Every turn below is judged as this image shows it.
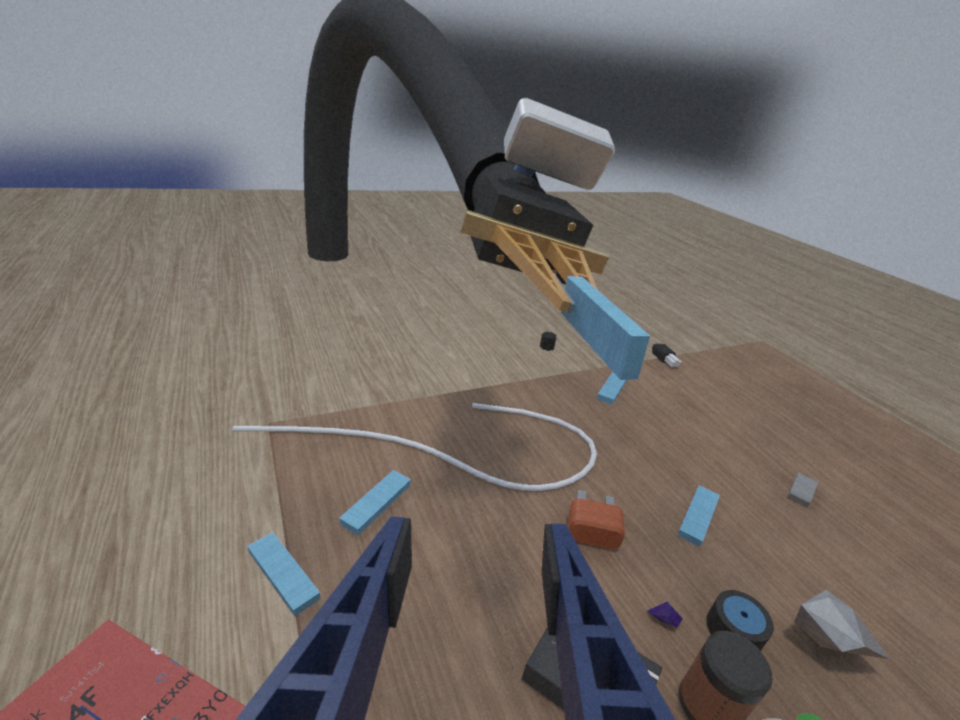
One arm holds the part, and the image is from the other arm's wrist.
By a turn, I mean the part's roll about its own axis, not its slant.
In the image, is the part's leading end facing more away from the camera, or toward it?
Toward
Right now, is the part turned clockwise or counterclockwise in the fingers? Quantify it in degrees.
Counterclockwise, 13 deg
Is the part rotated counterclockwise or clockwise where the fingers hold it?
Counterclockwise
